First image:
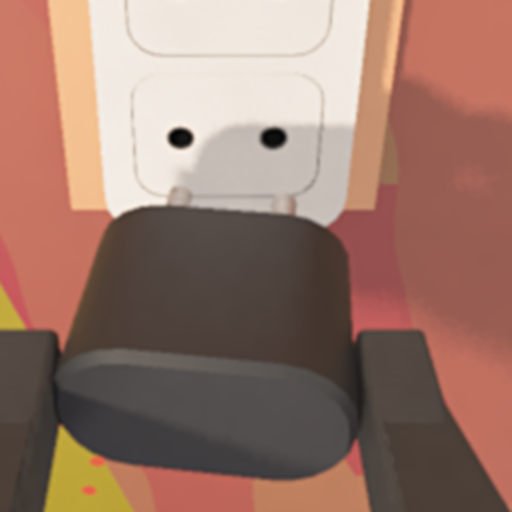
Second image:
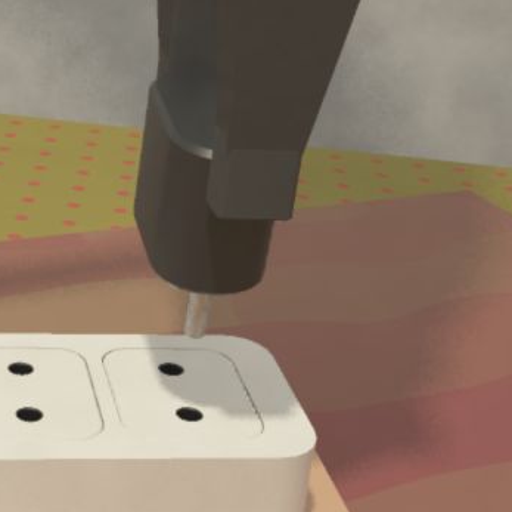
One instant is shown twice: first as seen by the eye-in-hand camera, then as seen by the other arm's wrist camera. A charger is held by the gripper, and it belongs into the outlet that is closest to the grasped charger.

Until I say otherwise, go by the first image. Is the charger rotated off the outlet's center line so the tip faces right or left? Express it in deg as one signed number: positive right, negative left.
7

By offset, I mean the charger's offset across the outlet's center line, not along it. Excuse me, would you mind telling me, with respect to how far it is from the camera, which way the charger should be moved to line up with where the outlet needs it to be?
Farther from the camera

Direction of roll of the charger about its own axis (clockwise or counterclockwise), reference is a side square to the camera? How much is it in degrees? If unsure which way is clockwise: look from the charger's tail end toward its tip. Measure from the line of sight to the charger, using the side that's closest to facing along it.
5° counterclockwise
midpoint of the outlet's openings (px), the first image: [227, 138]
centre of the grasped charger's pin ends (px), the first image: [232, 197]
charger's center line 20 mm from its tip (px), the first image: [221, 276]
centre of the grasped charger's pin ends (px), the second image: [185, 308]
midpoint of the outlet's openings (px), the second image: [180, 391]
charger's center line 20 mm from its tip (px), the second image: [198, 228]
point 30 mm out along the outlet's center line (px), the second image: [195, 268]
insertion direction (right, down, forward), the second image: [-0.07, 0.92, 0.38]
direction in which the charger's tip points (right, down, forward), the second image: [-0.08, 0.87, 0.49]
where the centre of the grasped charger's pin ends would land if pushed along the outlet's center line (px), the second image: [174, 389]
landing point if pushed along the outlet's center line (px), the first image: [229, 134]
